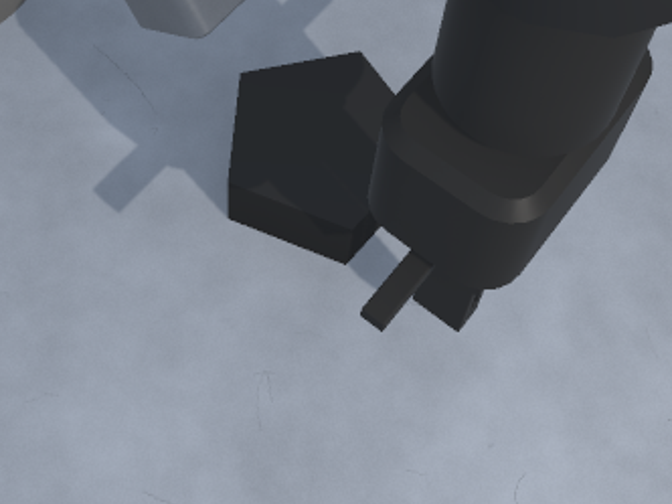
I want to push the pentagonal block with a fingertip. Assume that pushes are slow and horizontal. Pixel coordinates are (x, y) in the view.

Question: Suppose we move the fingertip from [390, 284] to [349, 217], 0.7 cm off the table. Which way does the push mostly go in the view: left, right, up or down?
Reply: up

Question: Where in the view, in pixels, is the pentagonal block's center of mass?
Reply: [320, 152]

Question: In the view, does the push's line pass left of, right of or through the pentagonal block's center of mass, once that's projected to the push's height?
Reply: Through it

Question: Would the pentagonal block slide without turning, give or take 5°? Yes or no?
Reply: Yes
